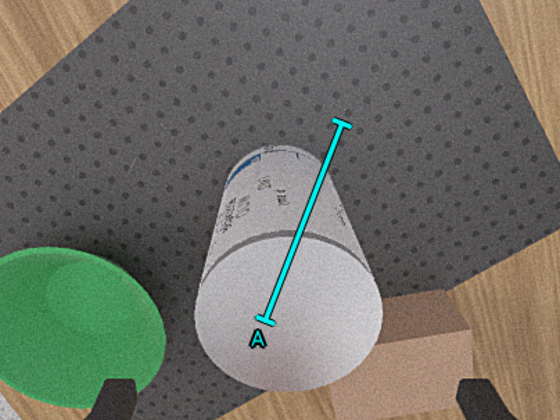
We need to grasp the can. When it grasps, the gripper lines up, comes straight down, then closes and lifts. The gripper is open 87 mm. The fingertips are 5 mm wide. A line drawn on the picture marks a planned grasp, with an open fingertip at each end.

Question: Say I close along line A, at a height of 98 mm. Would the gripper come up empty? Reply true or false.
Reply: true
